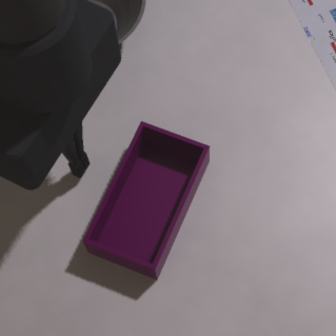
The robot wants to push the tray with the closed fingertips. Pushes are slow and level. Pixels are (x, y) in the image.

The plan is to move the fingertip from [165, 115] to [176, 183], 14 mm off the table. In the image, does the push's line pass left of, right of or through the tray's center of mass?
Right of it

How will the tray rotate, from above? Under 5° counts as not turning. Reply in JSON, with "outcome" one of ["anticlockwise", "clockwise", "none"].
{"outcome": "clockwise"}
